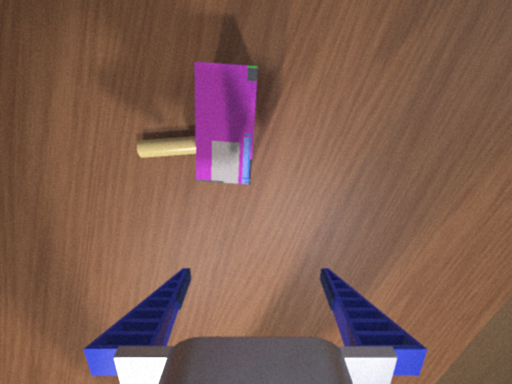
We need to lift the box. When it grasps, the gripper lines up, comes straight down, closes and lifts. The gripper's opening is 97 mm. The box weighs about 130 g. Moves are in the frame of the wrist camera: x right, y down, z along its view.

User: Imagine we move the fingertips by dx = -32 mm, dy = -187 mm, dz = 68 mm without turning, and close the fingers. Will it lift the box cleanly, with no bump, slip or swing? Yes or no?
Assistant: Yes

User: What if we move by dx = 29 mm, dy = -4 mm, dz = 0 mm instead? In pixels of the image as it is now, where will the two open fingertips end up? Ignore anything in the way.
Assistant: [229, 268] and [358, 268]

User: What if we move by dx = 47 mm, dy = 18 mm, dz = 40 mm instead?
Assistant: [254, 279] and [361, 279]

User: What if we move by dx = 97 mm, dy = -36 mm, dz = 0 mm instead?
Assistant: [320, 225] and [449, 225]

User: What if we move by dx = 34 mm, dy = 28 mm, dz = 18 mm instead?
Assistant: [237, 300] and [355, 300]

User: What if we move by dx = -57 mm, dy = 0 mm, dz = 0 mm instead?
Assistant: [115, 273] and [244, 273]

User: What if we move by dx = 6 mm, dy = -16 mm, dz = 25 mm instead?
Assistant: [205, 245] and [319, 245]

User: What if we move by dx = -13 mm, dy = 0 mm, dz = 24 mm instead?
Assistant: [182, 264] and [297, 264]

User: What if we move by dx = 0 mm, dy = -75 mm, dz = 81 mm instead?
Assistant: [210, 179] and [301, 179]
